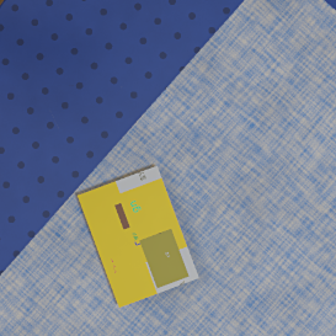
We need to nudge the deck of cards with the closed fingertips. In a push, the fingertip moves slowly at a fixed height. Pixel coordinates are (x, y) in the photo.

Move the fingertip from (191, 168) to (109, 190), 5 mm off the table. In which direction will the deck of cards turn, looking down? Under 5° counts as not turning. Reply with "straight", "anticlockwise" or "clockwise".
anticlockwise

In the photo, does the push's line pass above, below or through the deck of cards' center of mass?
Above it

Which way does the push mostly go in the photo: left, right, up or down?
left
